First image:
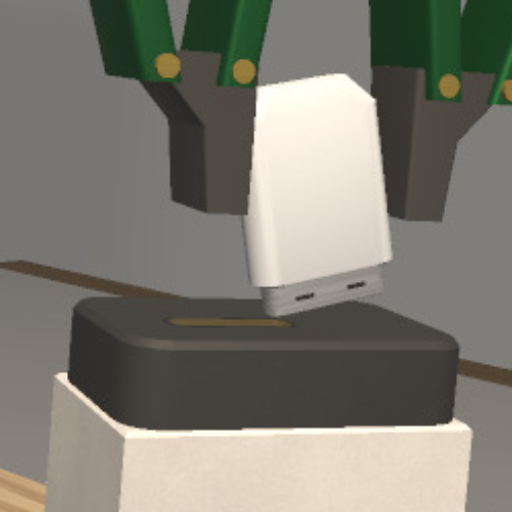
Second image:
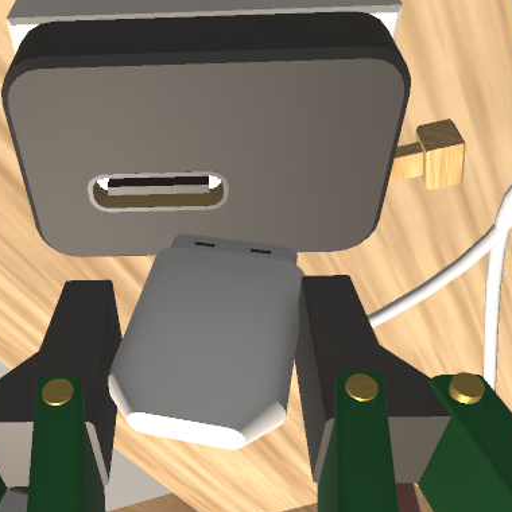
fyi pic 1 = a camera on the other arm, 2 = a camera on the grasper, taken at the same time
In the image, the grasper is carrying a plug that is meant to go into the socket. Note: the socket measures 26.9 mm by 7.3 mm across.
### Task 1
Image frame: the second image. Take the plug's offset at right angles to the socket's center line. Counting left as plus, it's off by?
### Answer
-15.9 mm

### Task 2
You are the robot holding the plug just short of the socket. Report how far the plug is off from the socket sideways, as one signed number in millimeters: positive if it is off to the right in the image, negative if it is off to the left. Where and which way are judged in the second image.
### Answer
+15.9 mm

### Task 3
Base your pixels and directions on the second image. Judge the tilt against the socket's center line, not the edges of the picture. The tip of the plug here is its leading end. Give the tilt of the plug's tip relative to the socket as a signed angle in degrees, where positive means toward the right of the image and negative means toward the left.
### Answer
+13°

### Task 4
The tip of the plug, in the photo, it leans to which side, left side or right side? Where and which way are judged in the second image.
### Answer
right

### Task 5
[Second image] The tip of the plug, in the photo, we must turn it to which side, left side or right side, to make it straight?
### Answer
left

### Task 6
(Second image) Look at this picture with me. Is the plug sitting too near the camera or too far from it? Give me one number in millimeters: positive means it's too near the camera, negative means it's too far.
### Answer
-10.2 mm
